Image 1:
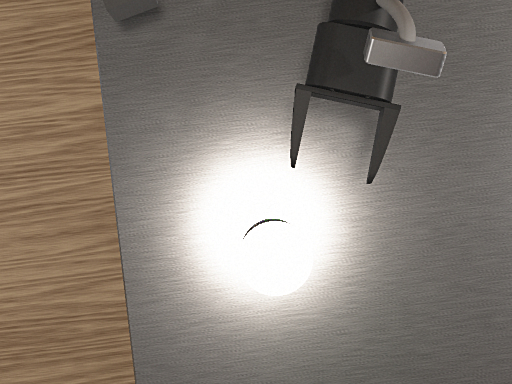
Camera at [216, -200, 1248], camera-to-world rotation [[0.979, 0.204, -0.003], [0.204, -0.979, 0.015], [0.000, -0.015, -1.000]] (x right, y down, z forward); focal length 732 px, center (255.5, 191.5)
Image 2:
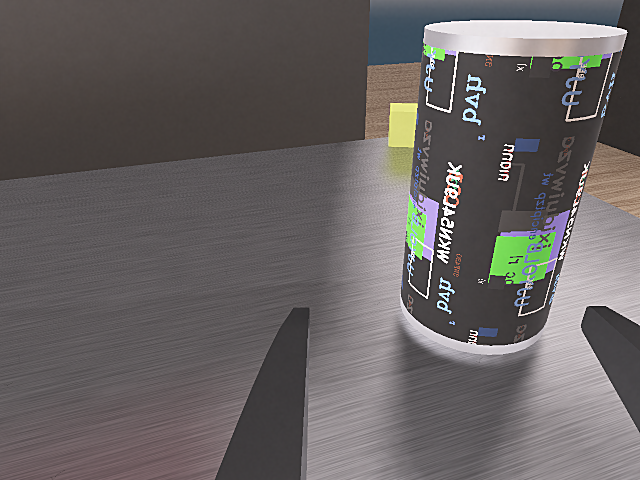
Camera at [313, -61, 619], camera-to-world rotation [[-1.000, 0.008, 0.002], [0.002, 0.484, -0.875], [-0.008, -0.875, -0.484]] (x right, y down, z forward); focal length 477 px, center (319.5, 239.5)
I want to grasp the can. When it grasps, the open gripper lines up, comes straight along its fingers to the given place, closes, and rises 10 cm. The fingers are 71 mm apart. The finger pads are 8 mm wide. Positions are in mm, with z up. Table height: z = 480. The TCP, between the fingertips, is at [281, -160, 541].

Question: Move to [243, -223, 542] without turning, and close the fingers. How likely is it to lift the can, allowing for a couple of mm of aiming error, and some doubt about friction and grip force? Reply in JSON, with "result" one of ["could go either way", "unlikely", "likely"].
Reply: {"result": "unlikely"}

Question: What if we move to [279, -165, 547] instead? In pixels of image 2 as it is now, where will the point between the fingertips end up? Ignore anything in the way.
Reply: [448, 284]

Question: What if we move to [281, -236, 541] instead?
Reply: [401, 197]

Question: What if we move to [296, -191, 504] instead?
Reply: [370, 343]

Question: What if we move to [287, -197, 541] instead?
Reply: [401, 245]

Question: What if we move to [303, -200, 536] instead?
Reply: [349, 255]

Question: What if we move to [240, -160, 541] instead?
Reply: [603, 315]

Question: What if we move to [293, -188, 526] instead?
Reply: [381, 298]
